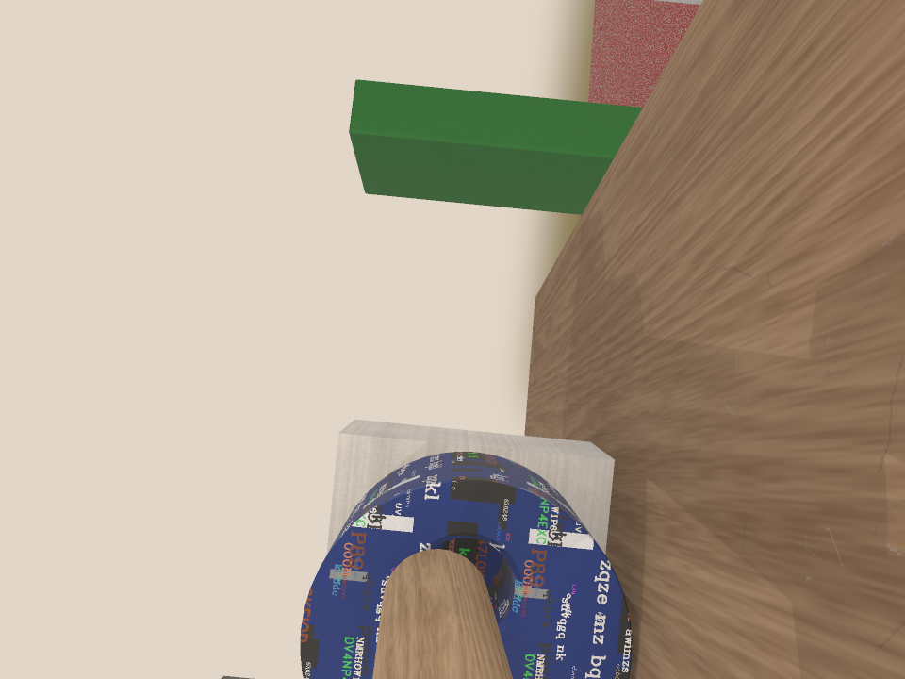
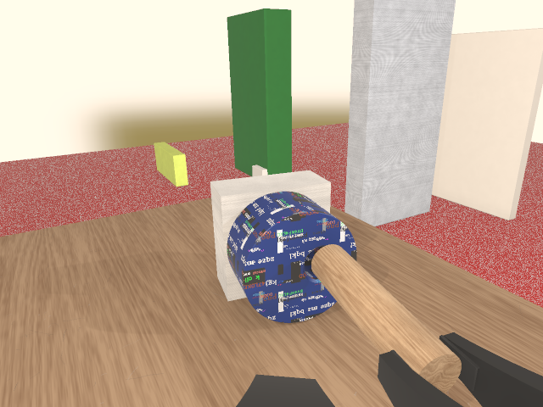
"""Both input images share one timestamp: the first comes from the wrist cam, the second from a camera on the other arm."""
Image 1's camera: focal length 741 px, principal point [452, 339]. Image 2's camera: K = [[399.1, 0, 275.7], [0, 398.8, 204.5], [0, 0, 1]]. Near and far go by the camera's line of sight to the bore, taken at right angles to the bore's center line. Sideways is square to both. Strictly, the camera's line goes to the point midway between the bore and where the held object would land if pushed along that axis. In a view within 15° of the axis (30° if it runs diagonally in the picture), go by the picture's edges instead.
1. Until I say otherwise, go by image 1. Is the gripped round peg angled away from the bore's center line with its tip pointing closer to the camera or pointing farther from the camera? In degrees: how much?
0 degrees
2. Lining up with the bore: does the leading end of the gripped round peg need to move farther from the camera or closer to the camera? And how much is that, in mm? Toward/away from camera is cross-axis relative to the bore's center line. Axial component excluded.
0.6 mm farther
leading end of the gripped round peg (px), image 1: [435, 601]
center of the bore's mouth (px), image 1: [464, 590]
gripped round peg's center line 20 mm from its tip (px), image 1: [438, 631]
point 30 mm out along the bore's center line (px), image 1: [467, 632]
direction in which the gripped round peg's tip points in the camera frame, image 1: [-0.05, 0.00, 1.00]
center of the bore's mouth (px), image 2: [321, 264]
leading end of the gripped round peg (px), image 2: [328, 261]
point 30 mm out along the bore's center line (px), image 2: [340, 283]
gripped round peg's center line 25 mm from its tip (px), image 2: [345, 279]
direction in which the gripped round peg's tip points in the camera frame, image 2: [-0.34, -0.36, 0.87]
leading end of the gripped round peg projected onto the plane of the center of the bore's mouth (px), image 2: [322, 255]
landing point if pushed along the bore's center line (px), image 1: [436, 587]
